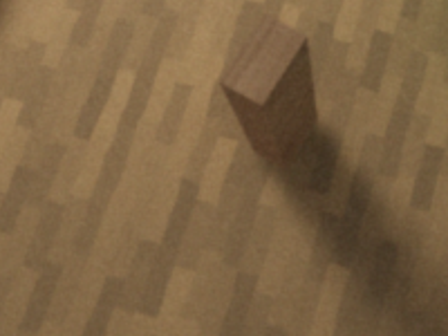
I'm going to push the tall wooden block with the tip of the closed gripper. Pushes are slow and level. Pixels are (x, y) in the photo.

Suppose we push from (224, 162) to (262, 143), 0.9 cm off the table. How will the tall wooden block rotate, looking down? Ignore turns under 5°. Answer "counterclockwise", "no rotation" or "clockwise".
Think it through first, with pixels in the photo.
In the photo, it goes mostly right.
The center of mass is at (276, 103). Projected to the push's height, it's at (285, 131).
The push's line passes through the center of mass.
Pushing right, through the center of mass, slides it with almost no turn.
Answer: no rotation
